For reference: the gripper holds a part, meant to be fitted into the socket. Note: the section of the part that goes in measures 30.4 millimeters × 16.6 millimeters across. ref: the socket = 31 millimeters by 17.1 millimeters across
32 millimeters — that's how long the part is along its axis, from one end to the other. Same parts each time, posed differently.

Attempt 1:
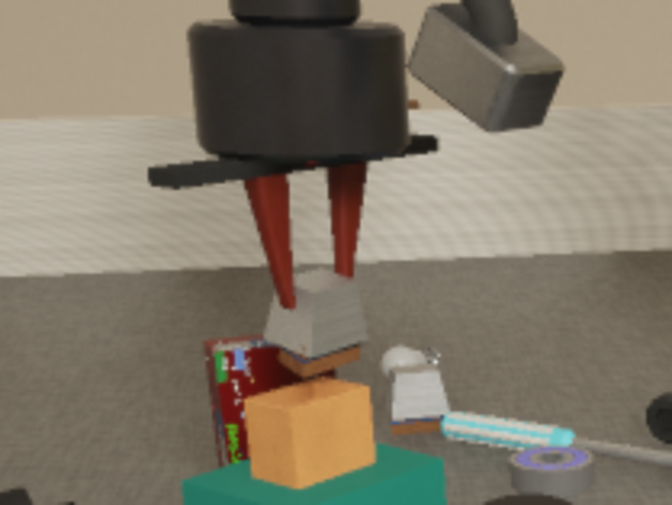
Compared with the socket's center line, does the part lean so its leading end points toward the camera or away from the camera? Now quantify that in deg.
Away, 8 degrees

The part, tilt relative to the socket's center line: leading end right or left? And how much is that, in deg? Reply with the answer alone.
Left, 7 degrees

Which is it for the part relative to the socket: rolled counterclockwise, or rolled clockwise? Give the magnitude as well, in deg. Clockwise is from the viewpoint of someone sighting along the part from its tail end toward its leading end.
Counterclockwise, 4 degrees

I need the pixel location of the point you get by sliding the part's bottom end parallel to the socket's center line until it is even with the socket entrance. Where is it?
[318, 389]

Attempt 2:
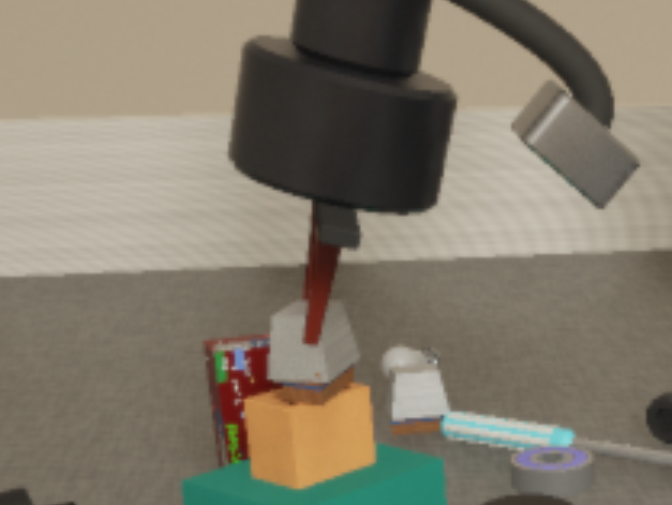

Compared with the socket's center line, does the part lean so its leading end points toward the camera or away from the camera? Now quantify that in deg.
Away, 2 degrees

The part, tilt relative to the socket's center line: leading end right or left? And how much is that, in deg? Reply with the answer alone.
Right, 2 degrees

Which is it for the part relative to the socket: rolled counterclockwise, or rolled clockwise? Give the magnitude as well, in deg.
Counterclockwise, 24 degrees

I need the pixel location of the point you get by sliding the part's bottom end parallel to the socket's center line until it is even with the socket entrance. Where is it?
[318, 394]

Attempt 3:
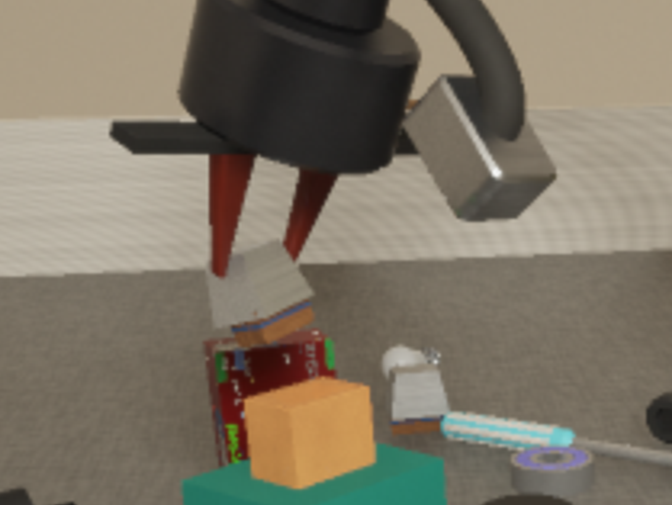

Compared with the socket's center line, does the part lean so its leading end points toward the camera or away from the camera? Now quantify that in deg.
Toward, 5 degrees

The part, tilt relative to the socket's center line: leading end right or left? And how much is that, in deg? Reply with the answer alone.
Right, 14 degrees

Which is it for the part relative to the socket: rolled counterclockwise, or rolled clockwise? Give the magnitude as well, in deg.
Counterclockwise, 13 degrees

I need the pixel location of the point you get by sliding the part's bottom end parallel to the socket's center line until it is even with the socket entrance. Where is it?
[280, 397]

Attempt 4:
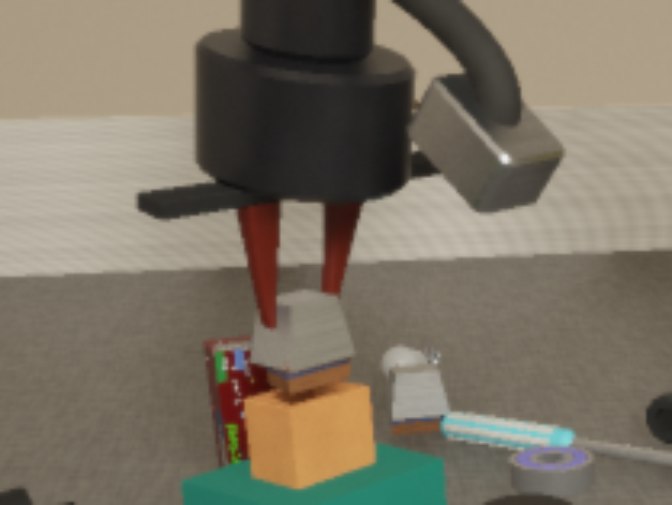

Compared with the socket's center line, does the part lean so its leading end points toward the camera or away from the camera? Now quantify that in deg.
0 degrees

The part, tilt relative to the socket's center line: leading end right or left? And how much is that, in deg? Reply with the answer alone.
0 degrees

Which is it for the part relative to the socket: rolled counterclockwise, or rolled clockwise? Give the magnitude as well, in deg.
0 degrees

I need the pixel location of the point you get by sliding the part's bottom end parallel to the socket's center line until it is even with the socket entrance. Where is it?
[306, 392]

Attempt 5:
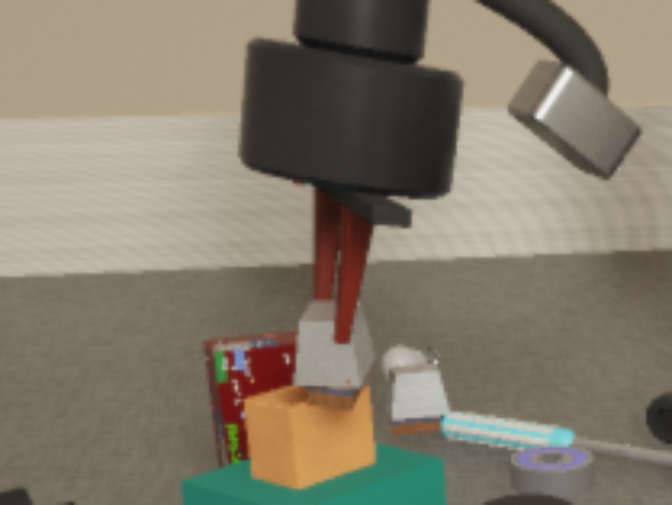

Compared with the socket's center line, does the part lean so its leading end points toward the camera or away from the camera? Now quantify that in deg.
Away, 7 degrees

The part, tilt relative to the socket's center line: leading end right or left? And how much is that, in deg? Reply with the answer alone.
0 degrees

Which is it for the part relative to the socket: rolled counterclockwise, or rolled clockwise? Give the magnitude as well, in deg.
Counterclockwise, 35 degrees

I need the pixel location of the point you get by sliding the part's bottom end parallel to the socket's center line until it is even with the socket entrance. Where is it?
[338, 400]

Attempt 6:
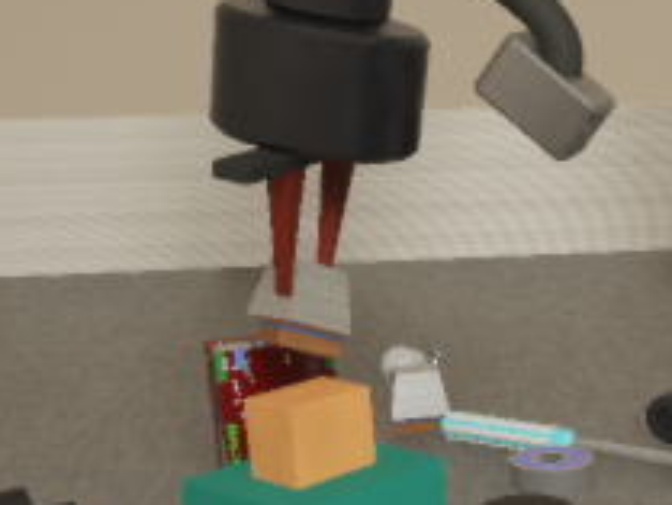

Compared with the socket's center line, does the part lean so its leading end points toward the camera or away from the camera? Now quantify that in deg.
Toward, 16 degrees

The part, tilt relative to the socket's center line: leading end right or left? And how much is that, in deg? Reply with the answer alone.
Left, 15 degrees

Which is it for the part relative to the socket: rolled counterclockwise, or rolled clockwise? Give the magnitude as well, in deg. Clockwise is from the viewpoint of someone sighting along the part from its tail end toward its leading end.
Clockwise, 2 degrees

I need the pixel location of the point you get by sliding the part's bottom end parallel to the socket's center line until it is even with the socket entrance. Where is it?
[298, 389]

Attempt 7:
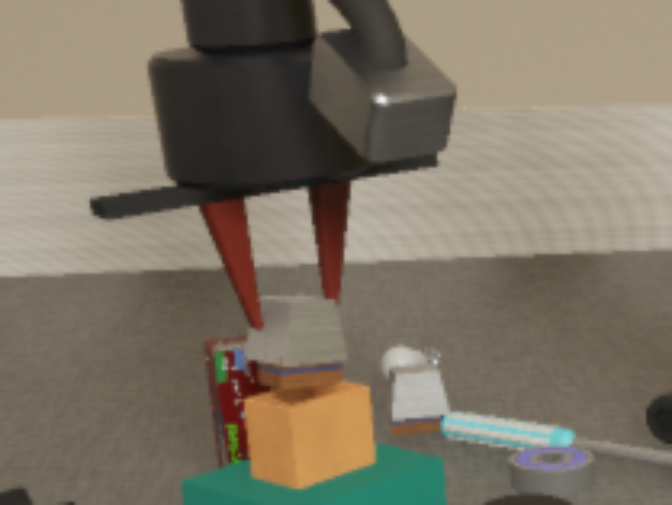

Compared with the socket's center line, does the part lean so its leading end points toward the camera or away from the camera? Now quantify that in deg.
Toward, 6 degrees

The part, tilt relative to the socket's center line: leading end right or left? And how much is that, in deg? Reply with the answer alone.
Left, 6 degrees

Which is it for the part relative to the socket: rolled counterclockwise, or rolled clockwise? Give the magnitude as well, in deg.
Counterclockwise, 1 degree

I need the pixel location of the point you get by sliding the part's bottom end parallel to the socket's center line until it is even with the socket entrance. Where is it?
[296, 390]

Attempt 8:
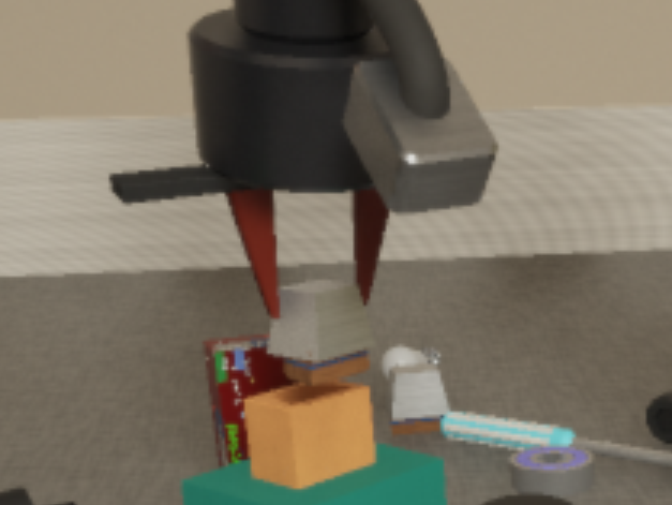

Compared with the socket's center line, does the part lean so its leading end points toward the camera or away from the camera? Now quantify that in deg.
Toward, 1 degree

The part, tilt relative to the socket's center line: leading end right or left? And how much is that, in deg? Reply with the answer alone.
Left, 2 degrees

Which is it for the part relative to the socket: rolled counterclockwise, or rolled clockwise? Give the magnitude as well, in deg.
Counterclockwise, 6 degrees

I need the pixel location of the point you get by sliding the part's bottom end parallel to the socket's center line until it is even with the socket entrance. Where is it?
[326, 407]
